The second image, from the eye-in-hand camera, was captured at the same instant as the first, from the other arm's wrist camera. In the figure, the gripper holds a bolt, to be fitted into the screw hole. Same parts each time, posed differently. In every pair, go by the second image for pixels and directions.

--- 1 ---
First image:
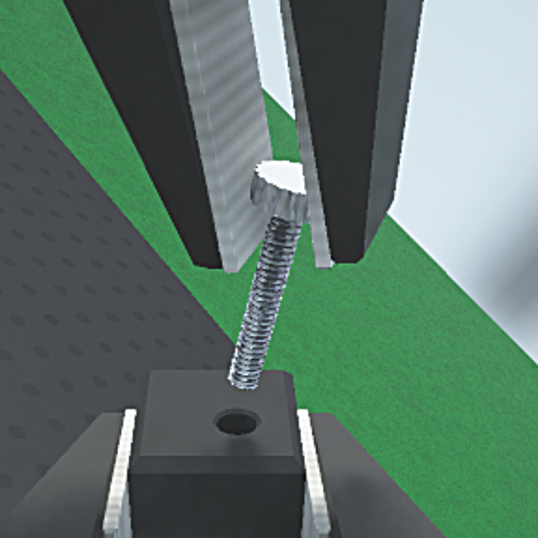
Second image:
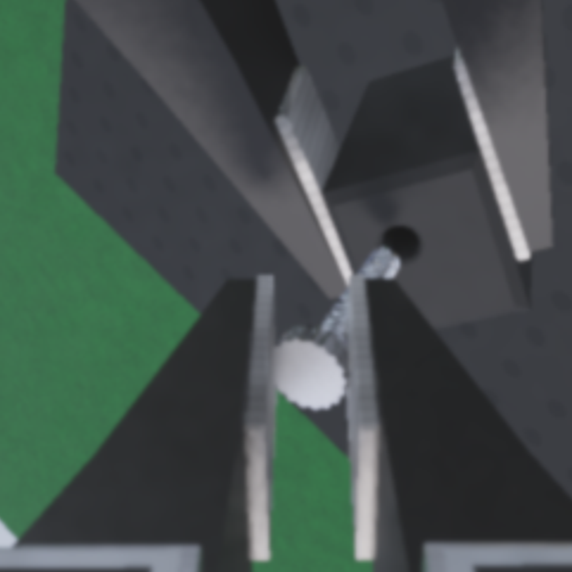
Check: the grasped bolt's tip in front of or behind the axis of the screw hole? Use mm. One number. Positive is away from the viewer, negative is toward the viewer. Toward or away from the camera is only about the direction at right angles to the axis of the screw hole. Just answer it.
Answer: -1

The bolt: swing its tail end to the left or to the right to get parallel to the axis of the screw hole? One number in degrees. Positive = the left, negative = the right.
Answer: -11

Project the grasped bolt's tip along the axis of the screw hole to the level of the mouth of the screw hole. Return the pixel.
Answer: (392, 236)

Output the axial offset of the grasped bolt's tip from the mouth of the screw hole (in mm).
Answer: 7

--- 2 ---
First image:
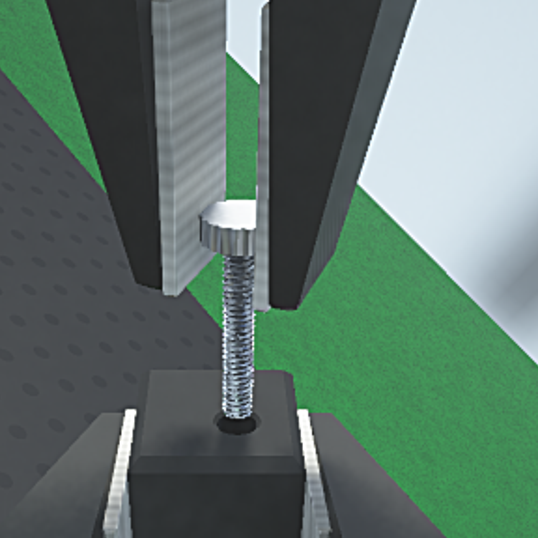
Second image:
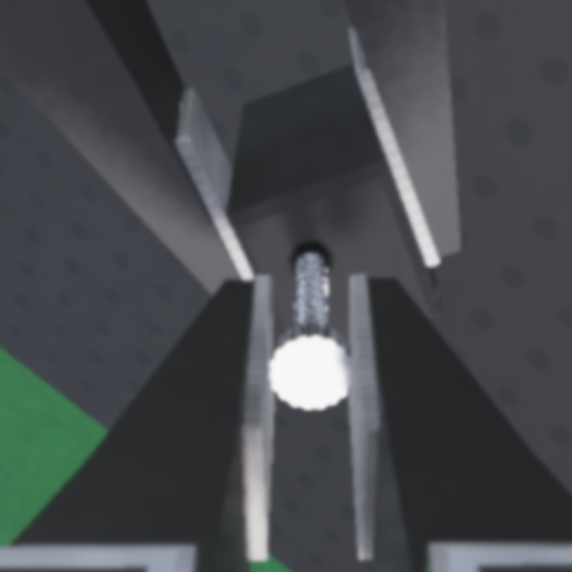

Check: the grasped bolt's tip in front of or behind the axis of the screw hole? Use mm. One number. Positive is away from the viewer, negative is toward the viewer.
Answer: 0

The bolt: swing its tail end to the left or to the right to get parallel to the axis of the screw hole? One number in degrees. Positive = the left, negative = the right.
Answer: 0

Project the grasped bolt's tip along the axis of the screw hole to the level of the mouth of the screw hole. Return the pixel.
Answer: (311, 260)

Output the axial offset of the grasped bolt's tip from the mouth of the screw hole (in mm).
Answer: 2
